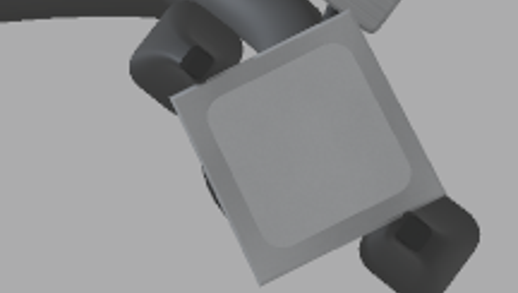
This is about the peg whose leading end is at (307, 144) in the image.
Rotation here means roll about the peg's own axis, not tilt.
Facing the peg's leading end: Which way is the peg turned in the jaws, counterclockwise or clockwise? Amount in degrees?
clockwise, 26°
